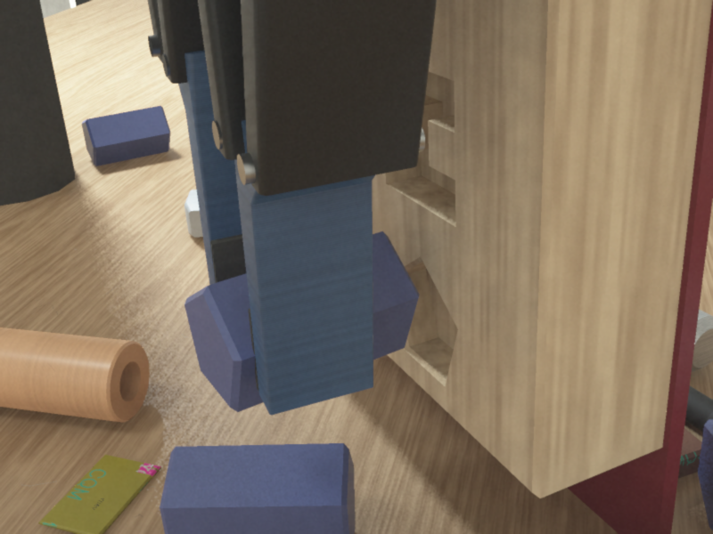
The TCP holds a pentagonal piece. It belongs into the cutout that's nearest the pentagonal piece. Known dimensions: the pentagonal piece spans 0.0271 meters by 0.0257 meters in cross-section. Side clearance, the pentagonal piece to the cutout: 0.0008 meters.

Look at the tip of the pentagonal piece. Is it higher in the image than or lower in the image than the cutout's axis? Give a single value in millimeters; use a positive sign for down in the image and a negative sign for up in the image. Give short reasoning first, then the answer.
Tip at [387, 286], cutout at [422, 319]
Gap along the axis ≈ 9.0 mm
Pushed straight in, it lands at [422, 276]
Its miss has a component of 41.7 px up in the image
Scale that way ≈ 4.34 px/mm
Offset = 41.7 / 4.34 = 9.6 mm
Final answer: -9.6
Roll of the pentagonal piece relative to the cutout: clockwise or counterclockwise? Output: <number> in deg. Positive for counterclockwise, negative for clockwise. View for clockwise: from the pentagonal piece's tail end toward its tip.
-4
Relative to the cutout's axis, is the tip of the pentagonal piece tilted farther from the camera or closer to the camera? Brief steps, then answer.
If it were straight, the pentagonal piece would be seen about 66° from end-on
It's seen about 62° from end-on
Its tail end leans 66 - 62 = 4° closer to the camera, so its tip points farther from the camera
Final answer: farther
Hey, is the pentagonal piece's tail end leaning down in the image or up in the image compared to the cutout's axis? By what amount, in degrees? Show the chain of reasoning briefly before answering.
Tip at [387, 286]
30 mm back along its center line: [268, 327]
If it were straight, that would be at [262, 321]
The difference has a component of 7.1 px down in the image
At about 4.76 px/mm, that's 7.1 / 4.76 = 1.5 mm
Its tail end leans asin(1.5 / 30) = 3° that way, so its tip points up in the image
Final answer: 3° down
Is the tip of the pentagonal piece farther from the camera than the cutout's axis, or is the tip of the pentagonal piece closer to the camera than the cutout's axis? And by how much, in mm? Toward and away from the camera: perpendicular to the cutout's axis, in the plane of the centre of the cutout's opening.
6.8 mm closer
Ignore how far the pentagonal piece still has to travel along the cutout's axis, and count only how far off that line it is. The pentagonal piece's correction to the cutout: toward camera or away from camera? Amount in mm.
Away from camera, 6.8 mm.
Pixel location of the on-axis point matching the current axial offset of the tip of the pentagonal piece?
[388, 330]
